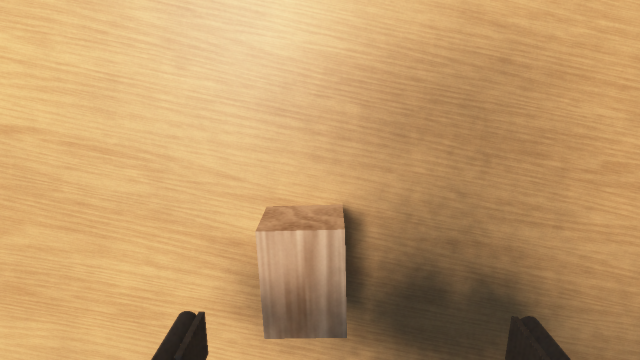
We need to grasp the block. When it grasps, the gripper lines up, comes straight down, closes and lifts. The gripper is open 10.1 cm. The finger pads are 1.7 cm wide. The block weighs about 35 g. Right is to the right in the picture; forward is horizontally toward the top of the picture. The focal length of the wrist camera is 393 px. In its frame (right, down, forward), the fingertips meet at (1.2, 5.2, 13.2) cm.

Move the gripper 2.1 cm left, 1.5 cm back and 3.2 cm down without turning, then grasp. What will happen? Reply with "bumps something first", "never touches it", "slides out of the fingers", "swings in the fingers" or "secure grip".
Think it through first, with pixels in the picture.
Open fingertips: (183, 312) and (419, 316)
Their height above the table: 3.3 cm
Way in: clear.
Between the pads: nothing. They close 0.2 cm short of it.
Answer: never touches it
